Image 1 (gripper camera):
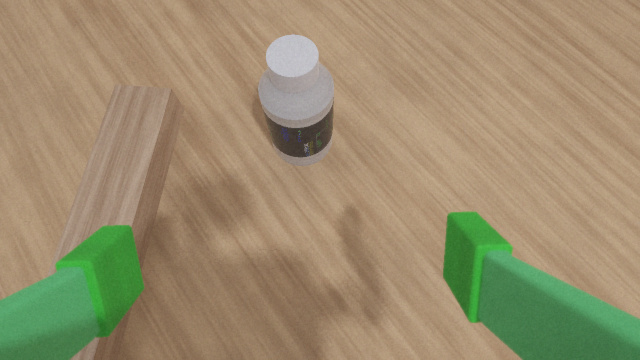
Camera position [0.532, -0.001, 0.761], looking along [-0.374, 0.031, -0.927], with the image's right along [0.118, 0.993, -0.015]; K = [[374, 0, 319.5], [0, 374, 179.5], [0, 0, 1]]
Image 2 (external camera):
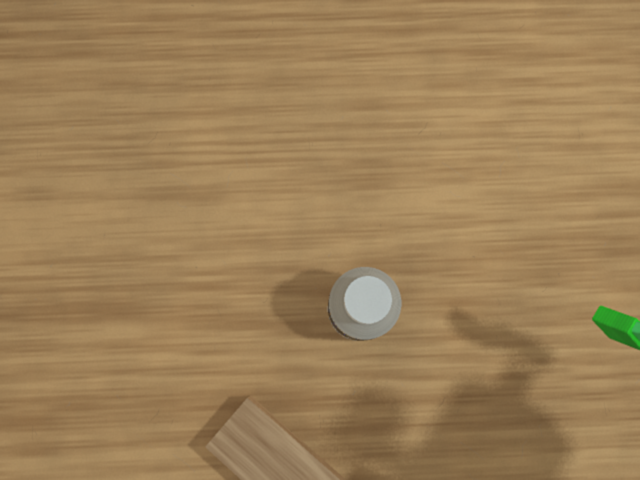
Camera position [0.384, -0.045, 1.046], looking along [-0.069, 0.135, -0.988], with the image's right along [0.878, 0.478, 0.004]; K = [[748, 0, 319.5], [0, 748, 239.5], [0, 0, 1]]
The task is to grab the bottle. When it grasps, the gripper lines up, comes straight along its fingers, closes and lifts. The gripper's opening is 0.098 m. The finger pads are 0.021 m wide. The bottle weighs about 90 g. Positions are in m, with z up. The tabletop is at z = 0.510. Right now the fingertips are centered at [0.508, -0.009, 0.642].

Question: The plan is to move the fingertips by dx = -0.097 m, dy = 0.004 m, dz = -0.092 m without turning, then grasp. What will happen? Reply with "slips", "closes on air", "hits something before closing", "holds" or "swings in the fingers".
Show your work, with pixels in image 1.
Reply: Open fingertips: [220, 133] and [372, 127]
Their height above the table: 0.040 m
Way in: clear.
The fingers overlap it by 0.024 m from their tips.
Width at the pads: 0.042 m
Once gripped, the pads press on it about 20° from head-on.
Weight: about 90 g
Center of mass: [298, 109]
The pads can hold that.
Answer: holds
